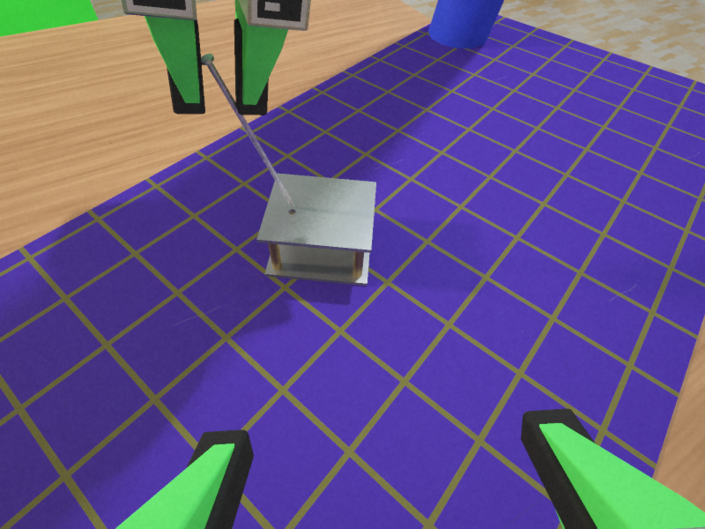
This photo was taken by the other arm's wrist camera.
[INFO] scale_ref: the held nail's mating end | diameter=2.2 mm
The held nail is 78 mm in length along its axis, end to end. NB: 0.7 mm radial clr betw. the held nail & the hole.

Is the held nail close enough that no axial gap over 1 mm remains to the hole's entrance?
Yes
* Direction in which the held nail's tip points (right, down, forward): [0.24, 0.50, 0.83]
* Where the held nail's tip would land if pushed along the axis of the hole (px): [293, 207]
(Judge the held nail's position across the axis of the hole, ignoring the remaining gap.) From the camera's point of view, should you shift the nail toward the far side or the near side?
The near side
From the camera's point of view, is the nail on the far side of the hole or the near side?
The far side
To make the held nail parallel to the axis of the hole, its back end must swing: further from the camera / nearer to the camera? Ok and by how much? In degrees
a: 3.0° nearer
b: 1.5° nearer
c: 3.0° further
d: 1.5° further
c
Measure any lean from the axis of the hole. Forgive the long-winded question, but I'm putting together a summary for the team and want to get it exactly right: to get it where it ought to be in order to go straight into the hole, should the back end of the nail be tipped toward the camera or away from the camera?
Away
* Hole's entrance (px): [292, 211]
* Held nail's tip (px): [293, 207]
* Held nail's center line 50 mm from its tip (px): [246, 126]
